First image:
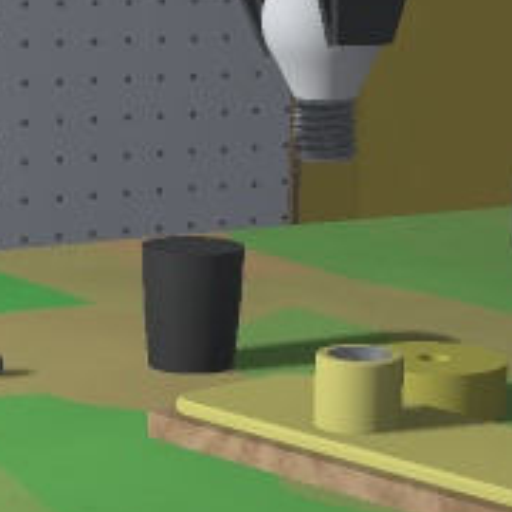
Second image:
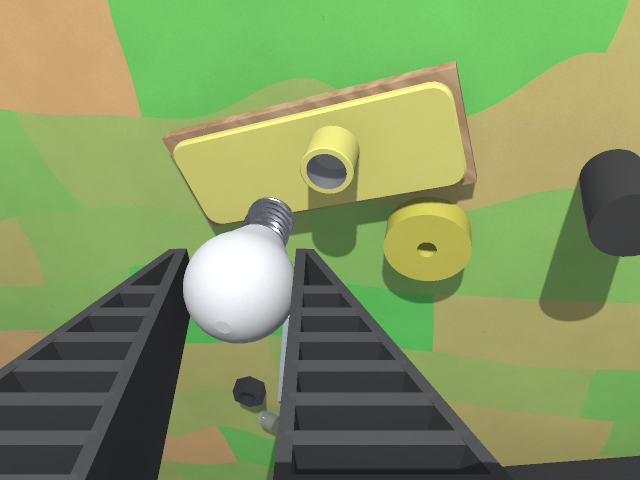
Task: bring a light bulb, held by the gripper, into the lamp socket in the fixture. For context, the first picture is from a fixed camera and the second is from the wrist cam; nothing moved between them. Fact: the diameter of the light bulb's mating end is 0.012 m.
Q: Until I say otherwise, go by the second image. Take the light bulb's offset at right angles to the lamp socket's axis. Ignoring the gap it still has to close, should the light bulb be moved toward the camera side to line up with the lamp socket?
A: No

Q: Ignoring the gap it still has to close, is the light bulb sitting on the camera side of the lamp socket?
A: Yes

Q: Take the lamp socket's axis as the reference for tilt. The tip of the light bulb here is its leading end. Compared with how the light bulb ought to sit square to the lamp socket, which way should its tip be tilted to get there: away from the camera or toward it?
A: Toward it

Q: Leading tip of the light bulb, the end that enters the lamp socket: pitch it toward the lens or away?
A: Toward the lens

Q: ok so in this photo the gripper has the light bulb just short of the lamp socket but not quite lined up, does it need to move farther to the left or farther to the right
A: farther to the right

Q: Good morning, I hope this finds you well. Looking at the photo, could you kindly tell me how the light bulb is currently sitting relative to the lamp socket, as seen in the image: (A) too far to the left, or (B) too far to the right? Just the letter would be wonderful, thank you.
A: A
